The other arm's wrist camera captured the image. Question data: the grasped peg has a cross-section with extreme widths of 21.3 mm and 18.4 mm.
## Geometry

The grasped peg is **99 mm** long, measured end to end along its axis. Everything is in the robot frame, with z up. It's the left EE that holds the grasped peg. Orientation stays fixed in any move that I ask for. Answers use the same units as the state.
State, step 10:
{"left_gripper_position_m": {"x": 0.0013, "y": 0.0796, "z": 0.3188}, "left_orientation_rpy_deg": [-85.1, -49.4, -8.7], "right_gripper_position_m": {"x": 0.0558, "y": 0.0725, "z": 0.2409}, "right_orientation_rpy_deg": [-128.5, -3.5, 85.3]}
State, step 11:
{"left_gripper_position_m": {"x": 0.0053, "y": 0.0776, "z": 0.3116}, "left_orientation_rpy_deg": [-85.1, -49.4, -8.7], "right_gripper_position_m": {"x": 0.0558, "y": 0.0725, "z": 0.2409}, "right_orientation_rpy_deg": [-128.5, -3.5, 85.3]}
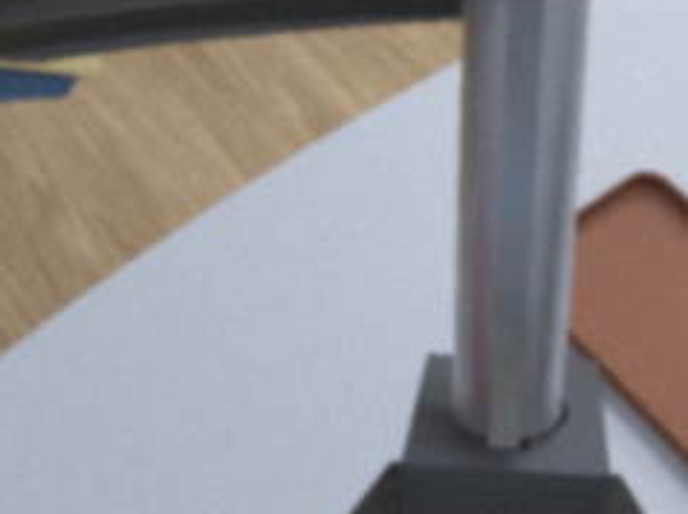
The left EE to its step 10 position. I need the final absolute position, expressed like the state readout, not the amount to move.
{"x": 0.0013, "y": 0.0796, "z": 0.3188}
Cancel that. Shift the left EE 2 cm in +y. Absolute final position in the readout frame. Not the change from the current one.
{"x": 0.0053, "y": 0.0976, "z": 0.3116}
